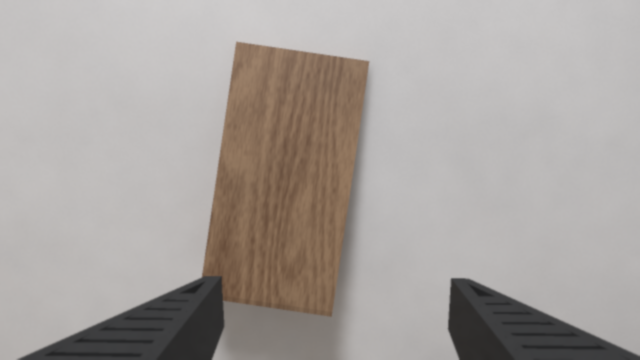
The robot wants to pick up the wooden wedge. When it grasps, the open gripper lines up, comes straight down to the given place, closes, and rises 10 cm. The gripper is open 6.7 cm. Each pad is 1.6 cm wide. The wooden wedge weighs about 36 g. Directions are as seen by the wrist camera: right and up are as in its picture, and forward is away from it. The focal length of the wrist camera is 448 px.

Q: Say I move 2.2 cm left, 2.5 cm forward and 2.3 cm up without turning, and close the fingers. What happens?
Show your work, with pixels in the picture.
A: Open fingertips: (176, 217) and (365, 218)
Their height above the table: 2.3 cm
Way in: clear.
Between the pads: nothing. They close 0.4 cm short of it.
Answer: The fingers miss it, and close on air.

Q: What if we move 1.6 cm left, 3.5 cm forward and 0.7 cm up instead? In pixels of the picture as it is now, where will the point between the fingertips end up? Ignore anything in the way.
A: (288, 259)

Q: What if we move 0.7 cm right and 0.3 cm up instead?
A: (358, 291)
